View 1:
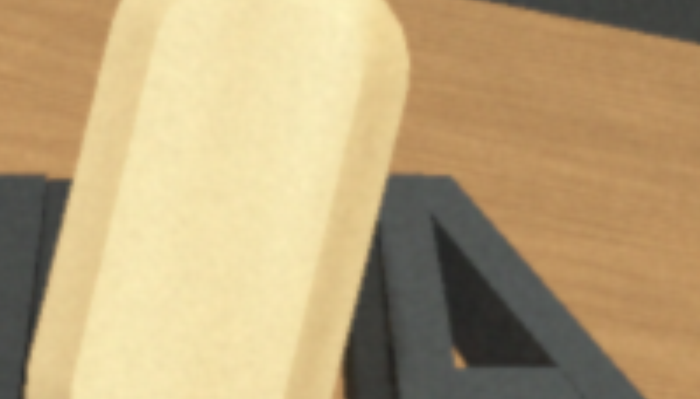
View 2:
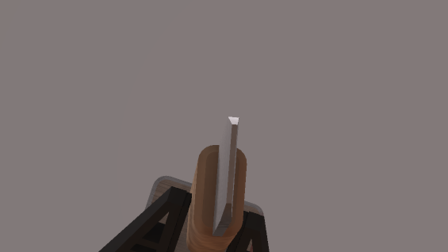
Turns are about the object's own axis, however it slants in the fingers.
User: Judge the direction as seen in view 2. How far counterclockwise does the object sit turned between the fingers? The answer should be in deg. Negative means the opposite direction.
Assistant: 14
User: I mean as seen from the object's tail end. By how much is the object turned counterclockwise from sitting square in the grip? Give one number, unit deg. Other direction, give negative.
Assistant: -14
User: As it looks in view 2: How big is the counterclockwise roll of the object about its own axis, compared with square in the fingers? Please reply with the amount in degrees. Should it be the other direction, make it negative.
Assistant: 14
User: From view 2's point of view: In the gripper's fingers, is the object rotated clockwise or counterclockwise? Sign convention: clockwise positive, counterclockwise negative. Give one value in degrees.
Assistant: -14
